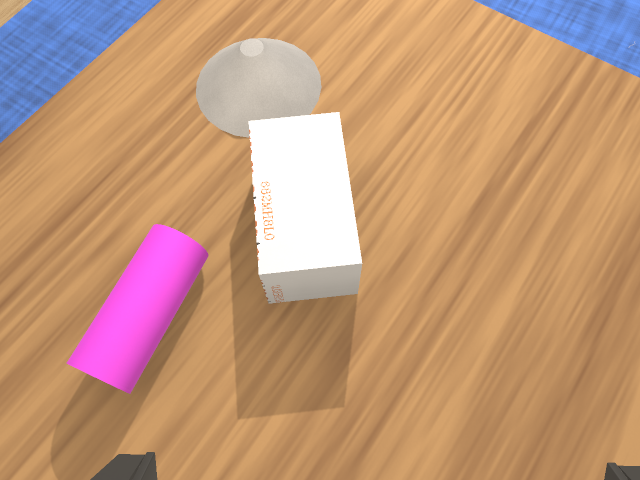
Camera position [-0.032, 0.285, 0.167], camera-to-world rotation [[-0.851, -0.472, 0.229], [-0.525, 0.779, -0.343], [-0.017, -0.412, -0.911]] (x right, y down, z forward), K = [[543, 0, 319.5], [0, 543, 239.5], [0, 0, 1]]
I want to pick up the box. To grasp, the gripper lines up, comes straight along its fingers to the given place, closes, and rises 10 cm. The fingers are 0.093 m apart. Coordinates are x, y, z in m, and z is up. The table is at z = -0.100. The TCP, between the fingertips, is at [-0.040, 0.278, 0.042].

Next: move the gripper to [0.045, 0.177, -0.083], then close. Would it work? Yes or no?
Yes

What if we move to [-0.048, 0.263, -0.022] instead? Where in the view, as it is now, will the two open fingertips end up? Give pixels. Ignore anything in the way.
[262, 446] and [550, 453]
